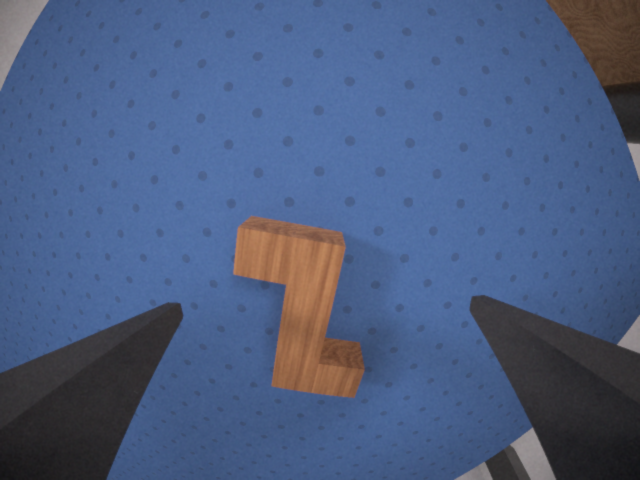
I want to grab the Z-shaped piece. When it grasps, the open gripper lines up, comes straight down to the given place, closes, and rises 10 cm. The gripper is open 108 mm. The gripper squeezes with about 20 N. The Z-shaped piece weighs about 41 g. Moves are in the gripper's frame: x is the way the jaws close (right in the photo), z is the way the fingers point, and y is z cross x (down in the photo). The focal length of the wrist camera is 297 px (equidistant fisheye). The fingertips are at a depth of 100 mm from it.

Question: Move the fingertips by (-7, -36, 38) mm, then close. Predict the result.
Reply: The fingers miss it, and close on air.

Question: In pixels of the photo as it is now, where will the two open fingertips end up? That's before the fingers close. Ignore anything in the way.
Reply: (192, 198) and (428, 191)

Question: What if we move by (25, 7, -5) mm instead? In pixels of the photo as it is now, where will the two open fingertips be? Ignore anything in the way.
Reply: (242, 335) and (523, 317)

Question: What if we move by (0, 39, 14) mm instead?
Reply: (212, 366) and (442, 361)
